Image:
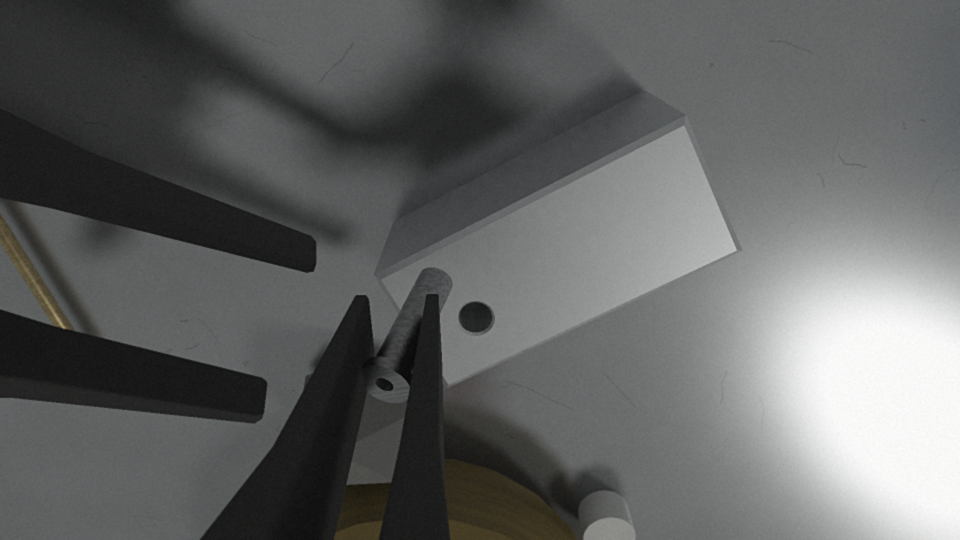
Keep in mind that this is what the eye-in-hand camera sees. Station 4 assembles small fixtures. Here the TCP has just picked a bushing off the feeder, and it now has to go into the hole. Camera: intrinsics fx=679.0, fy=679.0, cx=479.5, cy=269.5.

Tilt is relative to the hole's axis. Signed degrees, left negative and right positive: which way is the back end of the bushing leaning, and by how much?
-14.4°
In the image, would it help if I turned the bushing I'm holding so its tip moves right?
No
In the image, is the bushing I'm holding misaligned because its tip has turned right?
Yes
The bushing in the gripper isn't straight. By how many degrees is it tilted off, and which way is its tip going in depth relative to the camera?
20.4°, tip toward the camera
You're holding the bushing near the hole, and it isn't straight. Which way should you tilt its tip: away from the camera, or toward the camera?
away
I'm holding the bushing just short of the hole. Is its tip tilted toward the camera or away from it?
Toward the camera.
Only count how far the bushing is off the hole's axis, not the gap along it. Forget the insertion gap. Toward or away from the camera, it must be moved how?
Away from the camera
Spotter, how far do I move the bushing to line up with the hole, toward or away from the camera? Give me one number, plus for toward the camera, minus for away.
-13.2 mm
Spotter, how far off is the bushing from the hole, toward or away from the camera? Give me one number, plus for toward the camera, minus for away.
+13.2 mm
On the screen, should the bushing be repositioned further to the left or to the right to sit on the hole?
It should be repositioned further to the right.
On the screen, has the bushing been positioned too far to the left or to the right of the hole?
It has been positioned too far to the left.
